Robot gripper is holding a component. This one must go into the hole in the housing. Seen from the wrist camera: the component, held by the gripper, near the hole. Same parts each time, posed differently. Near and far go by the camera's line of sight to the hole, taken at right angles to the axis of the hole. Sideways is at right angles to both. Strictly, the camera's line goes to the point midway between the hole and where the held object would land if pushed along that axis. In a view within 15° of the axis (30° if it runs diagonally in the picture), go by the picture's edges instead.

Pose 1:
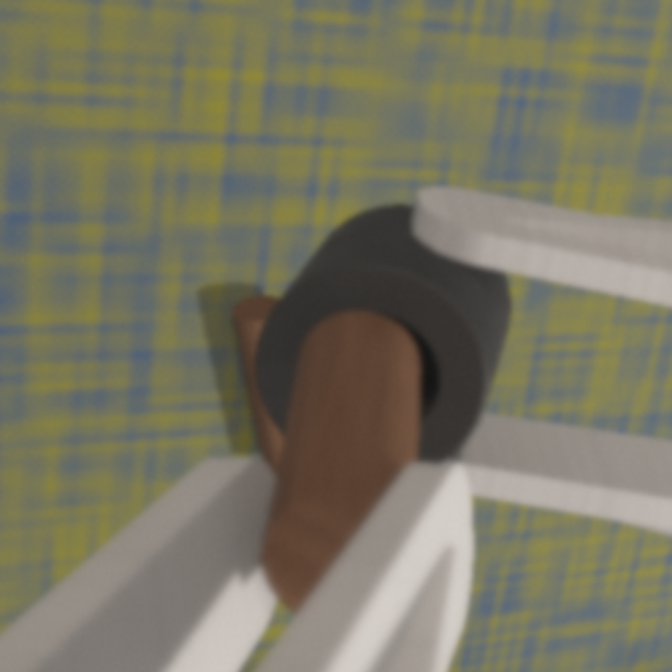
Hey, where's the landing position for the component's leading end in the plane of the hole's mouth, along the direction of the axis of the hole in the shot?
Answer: (362, 361)

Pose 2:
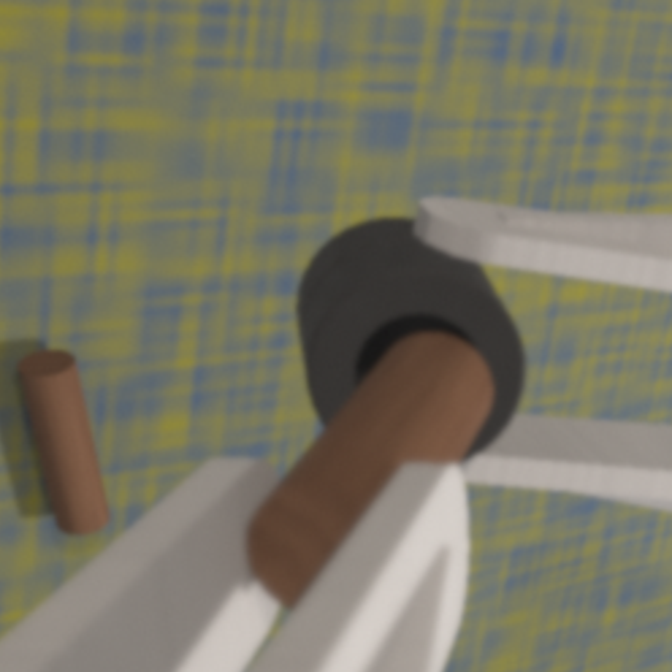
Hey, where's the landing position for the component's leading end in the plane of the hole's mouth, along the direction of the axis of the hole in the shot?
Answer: (422, 354)

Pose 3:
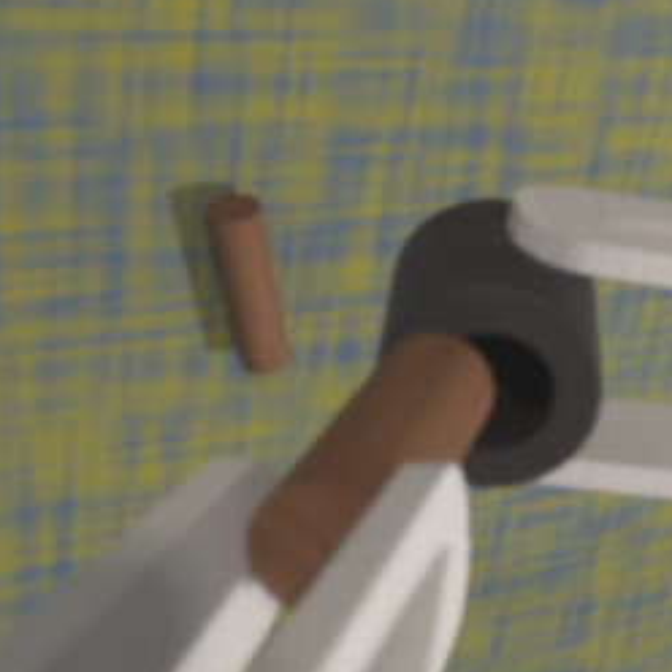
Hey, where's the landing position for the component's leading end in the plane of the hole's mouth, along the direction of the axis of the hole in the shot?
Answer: (436, 381)

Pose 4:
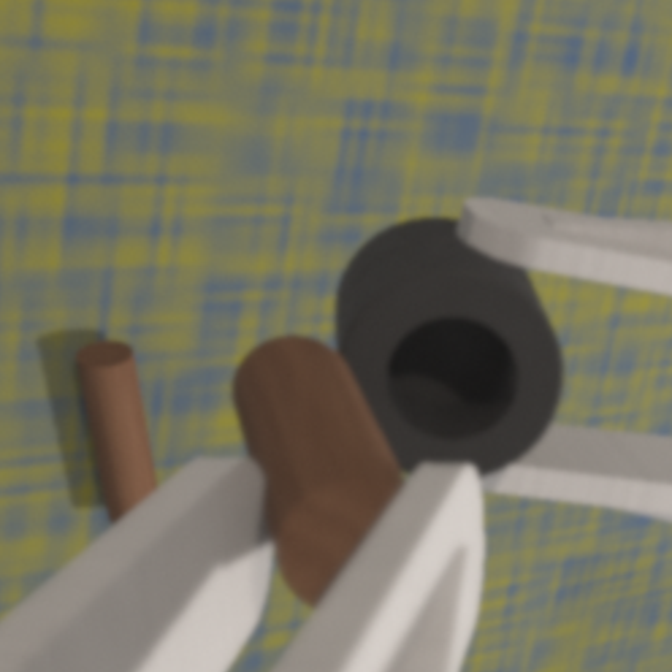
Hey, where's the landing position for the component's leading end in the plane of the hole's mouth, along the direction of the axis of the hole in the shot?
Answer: (293, 381)

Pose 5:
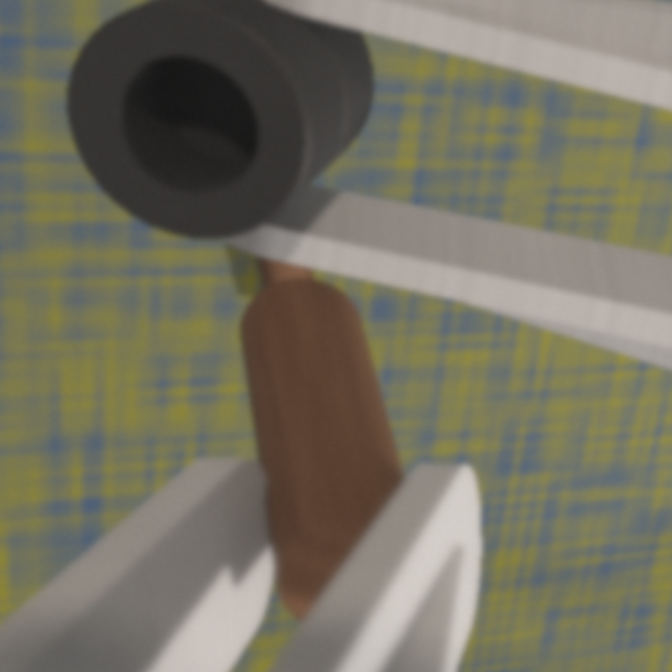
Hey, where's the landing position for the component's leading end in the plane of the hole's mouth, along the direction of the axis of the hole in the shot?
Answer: (319, 308)

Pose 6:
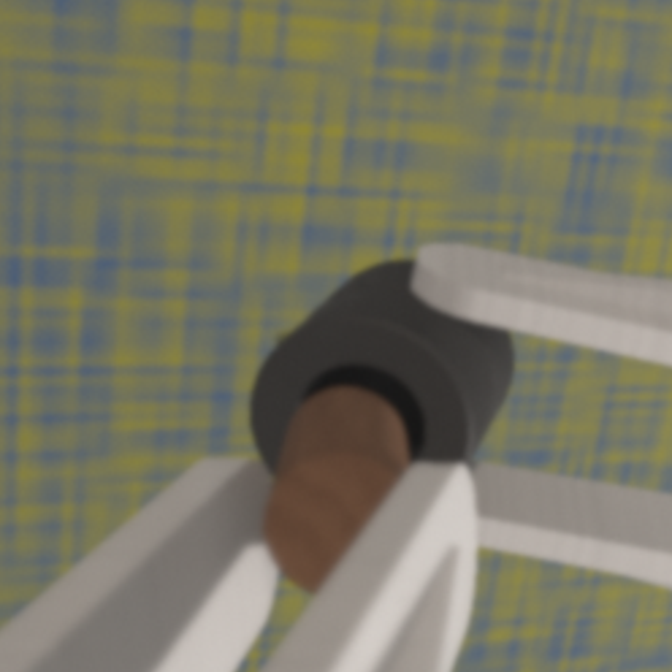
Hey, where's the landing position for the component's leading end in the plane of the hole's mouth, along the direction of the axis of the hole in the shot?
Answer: (359, 427)

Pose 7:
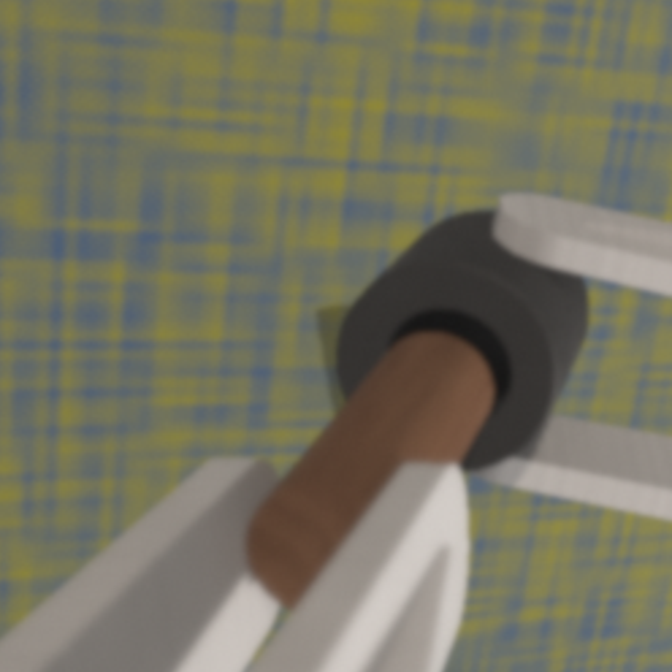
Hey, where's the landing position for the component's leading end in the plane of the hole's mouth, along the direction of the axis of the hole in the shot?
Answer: (447, 370)

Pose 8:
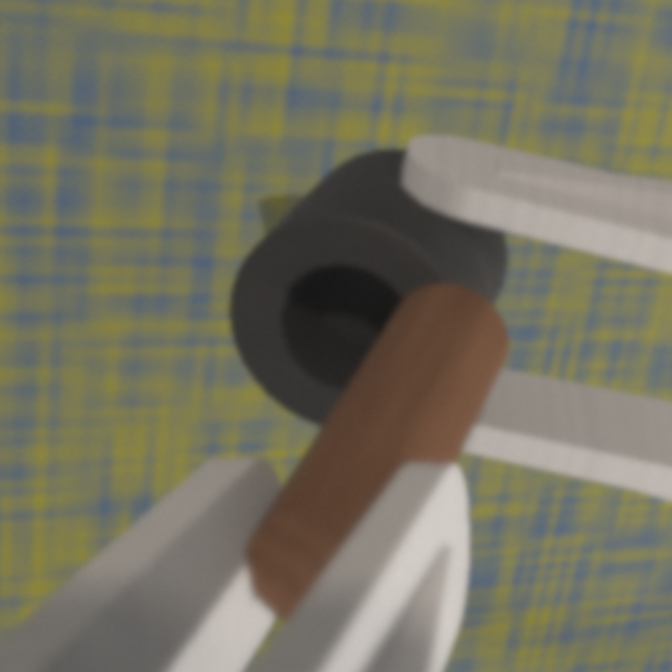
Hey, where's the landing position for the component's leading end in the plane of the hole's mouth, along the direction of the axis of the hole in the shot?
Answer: (453, 334)
